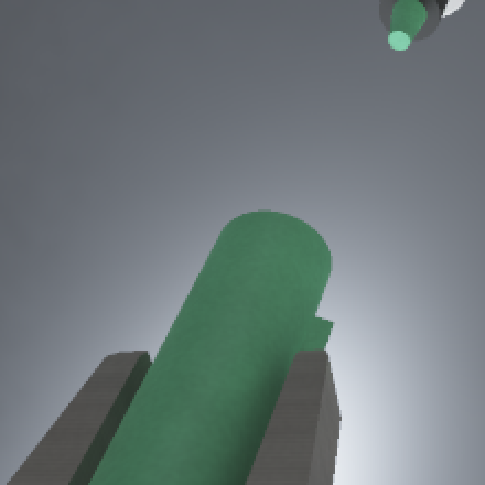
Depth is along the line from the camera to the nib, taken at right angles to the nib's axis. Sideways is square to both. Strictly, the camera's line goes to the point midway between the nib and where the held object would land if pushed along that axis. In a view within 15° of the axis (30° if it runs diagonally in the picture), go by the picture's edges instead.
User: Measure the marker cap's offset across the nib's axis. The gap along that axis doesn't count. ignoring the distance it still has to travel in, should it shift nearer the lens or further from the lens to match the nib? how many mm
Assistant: nearer the lens, 7 mm

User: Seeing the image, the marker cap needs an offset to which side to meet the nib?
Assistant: The right
